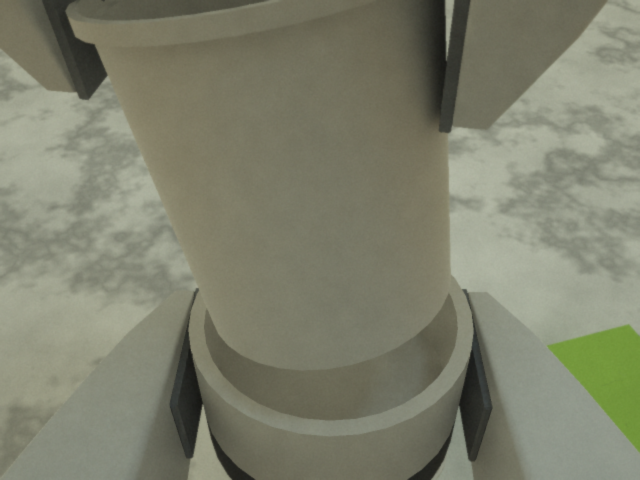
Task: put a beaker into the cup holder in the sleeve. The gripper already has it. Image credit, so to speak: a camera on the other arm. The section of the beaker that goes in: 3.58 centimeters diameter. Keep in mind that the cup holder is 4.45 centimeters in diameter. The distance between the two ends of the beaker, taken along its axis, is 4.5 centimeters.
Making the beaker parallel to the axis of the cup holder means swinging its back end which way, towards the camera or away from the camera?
towards
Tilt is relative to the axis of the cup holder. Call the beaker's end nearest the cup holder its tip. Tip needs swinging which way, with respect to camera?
Away from the camera.
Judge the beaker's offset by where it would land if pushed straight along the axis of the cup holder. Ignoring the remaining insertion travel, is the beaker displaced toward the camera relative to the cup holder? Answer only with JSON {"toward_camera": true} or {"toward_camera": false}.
{"toward_camera": true}
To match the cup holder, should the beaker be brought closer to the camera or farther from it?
Farther
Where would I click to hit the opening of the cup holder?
(330, 311)
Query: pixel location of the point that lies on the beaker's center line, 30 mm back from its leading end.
(287, 89)
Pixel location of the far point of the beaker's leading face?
(330, 217)
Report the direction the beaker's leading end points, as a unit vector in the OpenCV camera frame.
[0.18, 0.82, 0.55]
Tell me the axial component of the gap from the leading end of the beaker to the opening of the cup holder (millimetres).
16.1 mm
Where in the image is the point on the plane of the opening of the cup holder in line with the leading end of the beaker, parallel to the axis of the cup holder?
(328, 351)
